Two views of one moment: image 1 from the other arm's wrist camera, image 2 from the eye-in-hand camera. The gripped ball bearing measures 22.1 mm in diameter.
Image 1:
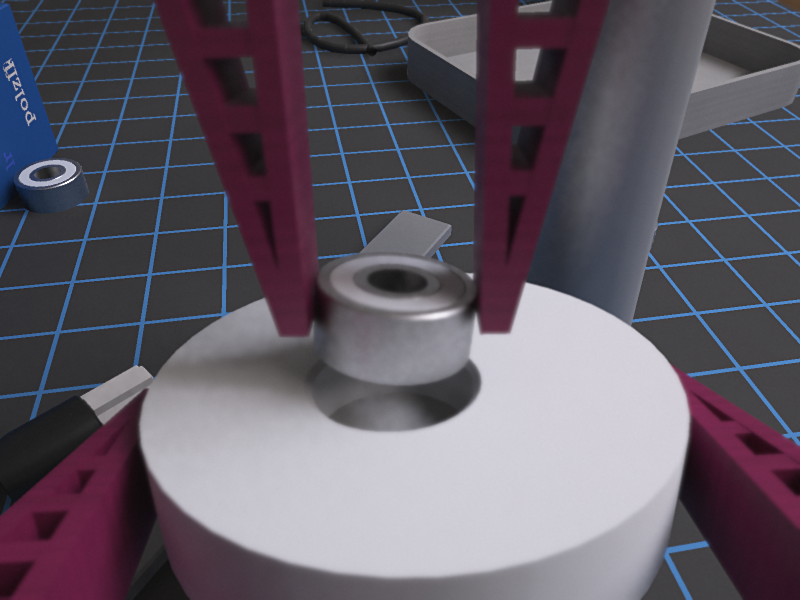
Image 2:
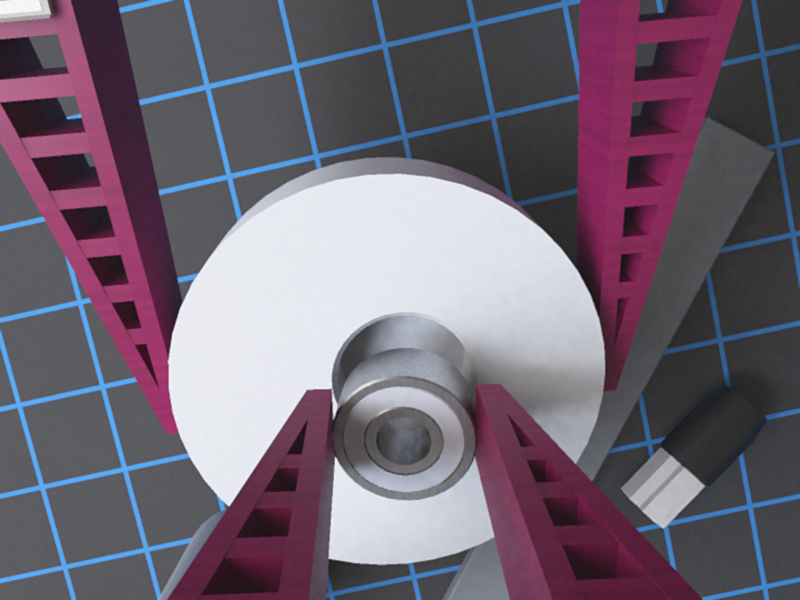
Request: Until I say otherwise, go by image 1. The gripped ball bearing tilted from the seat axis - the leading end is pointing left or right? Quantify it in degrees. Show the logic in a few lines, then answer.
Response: Leading end at (391, 343)
10 mm back along its center line: (397, 278)
If it were straight, that would be at (389, 278)
The difference has a component of 8.2 px right
At about 7.4 px/mm, that's 8.2 / 7.4 = 1.1 mm
Its back end leans asin(1.1 / 10) = 6° that way, so its leading end points left
So: Left, 6°
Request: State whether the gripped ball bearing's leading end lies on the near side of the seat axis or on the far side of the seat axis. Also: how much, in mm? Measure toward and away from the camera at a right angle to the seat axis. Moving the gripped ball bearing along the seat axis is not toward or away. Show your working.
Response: Image 1: leading end at (391, 343), seat at (392, 378)
Image 2: leading end at (407, 408), seat at (405, 380)
Let g be the gap along the axis, d the offset away from image 1's camera, and s the offset to the right in image 1
s ≈ 0.1 mm
In image 1 it looks 5.0 mm out along the axis: 0.85 g + 0.53 d = 5.0
In image 2 it looks 4.7 mm out along the axis: 0.47 g + 0.88 d - 0.04 s = 4.7
Solving: g = 3.8 mm, d = 3.3 mm
So: Far side, 3.3 mm
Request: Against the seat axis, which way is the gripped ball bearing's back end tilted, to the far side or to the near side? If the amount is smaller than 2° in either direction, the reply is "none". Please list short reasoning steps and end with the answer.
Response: If it were straight, the gripped ball bearing would be seen about 61° from end-on
It's seen about 62° from end-on
Its back end leans 62 - 61 = 1° to the far side, so its leading end points to the near side
So: none
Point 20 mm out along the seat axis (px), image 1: (387, 244)
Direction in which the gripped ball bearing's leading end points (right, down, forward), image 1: [-0.08, 0.91, 0.41]
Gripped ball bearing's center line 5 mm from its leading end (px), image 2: (405, 425)
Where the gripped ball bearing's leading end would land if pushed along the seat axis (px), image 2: (405, 396)
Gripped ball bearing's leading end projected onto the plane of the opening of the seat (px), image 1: (392, 367)
